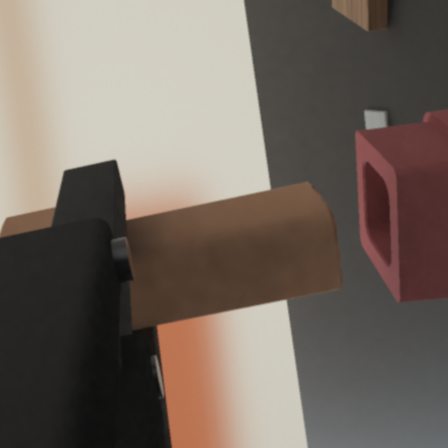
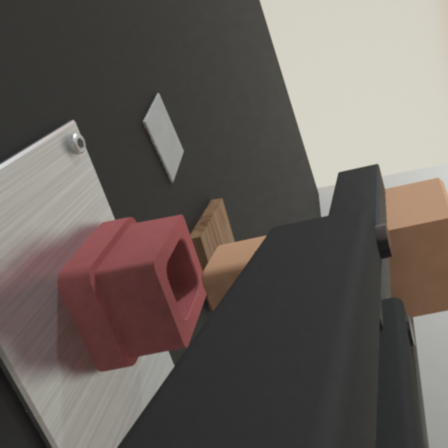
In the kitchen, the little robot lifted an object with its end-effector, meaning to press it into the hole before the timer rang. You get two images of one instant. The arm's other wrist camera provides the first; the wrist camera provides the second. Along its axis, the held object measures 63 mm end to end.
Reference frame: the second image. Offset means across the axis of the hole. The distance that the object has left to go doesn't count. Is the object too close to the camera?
Yes.
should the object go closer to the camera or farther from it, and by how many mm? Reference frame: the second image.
farther from the camera, 6 mm
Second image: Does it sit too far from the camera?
No.
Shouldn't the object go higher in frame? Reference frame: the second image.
Yes
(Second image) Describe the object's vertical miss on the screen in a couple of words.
Too far down
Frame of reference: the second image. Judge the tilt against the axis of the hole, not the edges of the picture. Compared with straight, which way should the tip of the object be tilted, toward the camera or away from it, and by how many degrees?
Toward the camera, 6°
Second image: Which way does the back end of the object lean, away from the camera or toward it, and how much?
Toward the camera, 6 degrees.
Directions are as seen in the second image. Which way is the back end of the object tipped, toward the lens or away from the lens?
Toward the lens
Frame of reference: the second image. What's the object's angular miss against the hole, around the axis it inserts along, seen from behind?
3 degrees clockwise
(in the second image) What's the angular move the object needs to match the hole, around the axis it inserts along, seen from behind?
3 degrees counterclockwise
